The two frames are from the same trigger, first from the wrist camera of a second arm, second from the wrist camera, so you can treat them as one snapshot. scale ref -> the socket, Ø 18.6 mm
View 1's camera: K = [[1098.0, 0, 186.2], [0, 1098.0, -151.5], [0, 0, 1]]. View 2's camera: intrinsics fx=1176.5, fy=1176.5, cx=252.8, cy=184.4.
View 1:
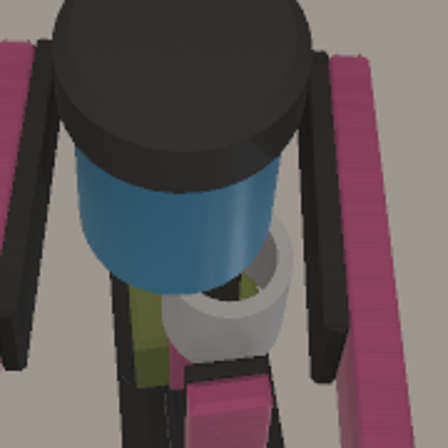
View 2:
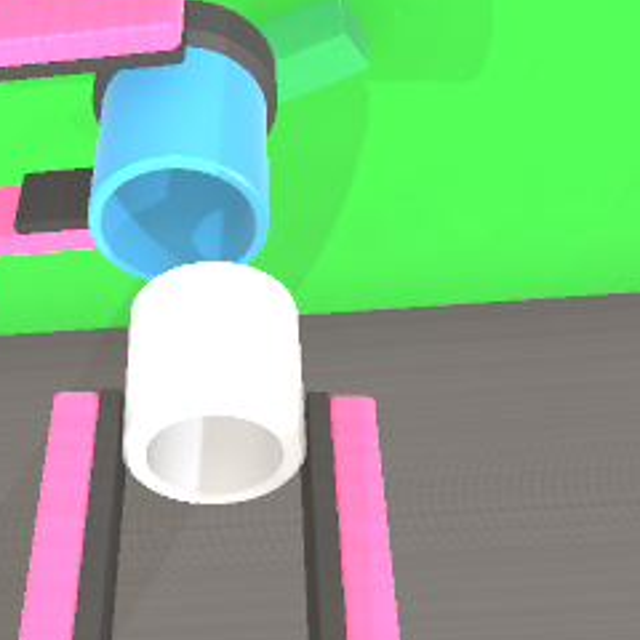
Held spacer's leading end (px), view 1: [228, 253]
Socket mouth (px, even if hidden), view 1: [175, 204]
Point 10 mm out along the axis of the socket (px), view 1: [173, 249]
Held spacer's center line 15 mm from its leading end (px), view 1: [222, 306]
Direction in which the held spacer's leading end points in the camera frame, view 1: [0.03, -0.73, -0.68]
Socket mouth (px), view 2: [178, 226]
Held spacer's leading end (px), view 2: [214, 318]
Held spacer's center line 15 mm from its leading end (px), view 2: [214, 444]
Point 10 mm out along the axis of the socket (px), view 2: [175, 289]
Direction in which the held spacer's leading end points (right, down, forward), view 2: [-0.03, -0.68, 0.73]
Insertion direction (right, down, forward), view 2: [-0.01, -0.68, 0.73]
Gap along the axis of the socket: 20.9 mm
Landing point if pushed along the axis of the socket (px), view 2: [217, 178]
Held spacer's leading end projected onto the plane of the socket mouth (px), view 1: [238, 162]
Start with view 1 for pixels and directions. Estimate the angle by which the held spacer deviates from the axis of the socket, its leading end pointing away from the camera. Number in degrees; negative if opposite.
-1
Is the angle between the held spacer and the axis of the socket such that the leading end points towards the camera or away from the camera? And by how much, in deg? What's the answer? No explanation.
Towards, 1 degree
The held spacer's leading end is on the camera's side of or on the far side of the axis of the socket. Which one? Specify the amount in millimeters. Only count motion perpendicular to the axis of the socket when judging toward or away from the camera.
Far side, 5.9 mm
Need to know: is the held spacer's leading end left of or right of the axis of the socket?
Right
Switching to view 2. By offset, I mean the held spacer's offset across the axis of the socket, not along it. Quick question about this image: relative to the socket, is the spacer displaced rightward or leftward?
It's displaced rightward.
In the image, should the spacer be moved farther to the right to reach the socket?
No
